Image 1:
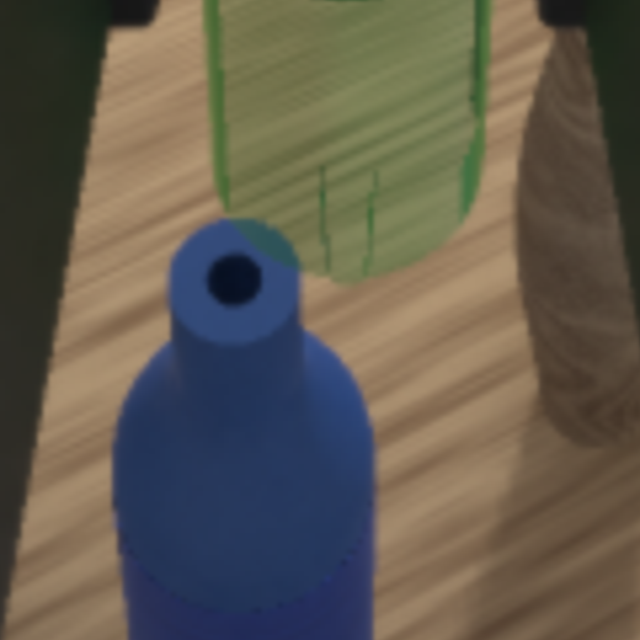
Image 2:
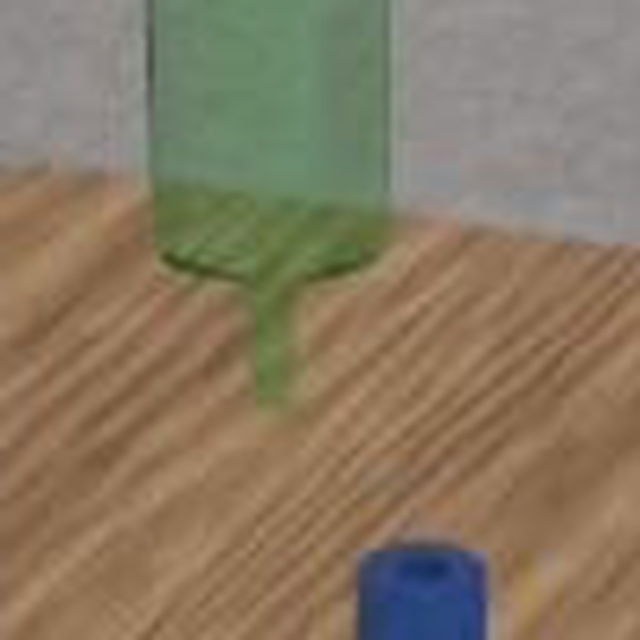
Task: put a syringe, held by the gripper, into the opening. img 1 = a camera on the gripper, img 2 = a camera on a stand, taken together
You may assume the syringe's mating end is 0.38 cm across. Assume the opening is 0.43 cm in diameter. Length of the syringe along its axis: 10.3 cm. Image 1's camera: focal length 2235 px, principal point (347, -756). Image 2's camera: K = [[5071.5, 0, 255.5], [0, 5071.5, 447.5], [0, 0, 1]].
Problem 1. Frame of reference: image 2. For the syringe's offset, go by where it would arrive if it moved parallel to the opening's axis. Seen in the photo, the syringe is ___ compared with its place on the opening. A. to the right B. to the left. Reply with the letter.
B
